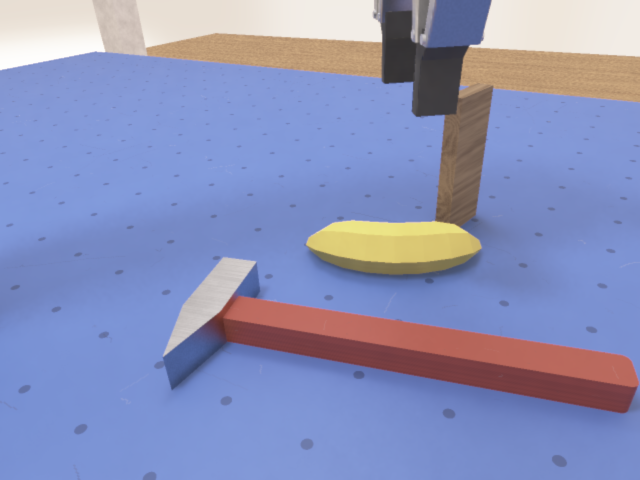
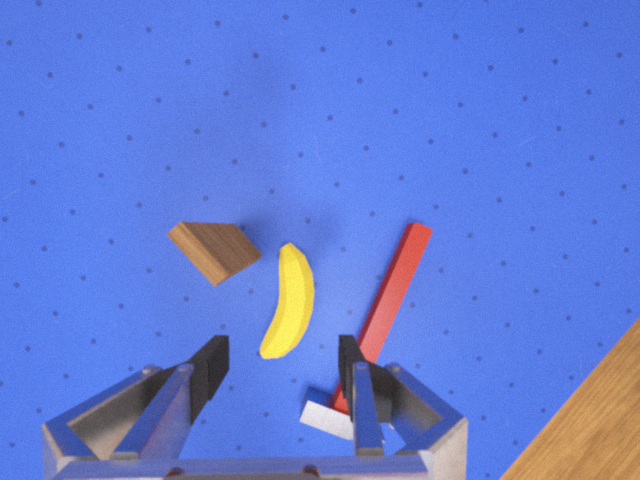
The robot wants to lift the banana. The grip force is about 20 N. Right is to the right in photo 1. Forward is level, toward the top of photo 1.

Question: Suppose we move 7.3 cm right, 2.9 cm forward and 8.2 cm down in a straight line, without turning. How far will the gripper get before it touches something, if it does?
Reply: About 3.9 cm
